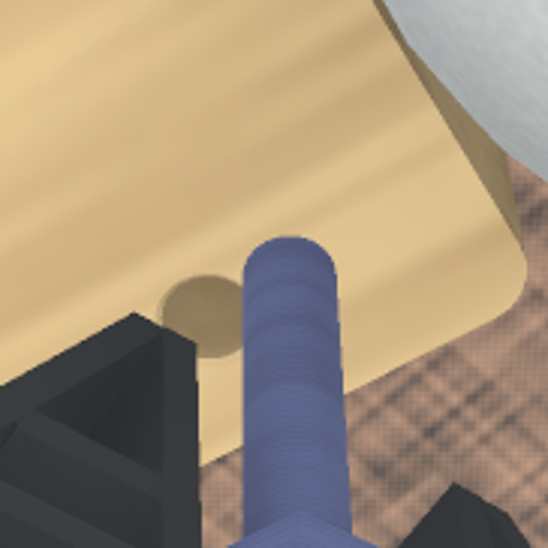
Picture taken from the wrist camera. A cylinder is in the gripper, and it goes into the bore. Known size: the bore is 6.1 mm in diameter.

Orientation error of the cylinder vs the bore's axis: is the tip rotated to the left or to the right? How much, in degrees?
0°

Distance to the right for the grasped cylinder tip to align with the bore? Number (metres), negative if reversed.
-0.0049

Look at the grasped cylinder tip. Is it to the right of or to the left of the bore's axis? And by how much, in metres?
right, 0.0049 m

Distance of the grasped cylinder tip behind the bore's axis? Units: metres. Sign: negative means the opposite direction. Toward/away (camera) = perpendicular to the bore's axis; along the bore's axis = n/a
-0.0079

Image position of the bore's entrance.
(209, 321)

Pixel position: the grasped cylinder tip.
(289, 277)

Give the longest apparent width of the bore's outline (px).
95 px

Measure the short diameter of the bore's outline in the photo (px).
81 px

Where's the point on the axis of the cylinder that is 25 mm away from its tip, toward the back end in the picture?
(297, 525)

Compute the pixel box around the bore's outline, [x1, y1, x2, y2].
[161, 280, 256, 361]

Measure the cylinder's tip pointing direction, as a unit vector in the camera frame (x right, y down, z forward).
[-0.01, -0.60, 0.80]

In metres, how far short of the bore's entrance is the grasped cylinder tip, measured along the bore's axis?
0.0080 m

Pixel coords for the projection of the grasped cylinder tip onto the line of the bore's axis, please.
(207, 389)

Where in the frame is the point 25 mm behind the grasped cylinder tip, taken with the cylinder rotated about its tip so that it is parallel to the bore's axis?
(297, 525)

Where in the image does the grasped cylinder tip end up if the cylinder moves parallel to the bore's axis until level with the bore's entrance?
(287, 212)
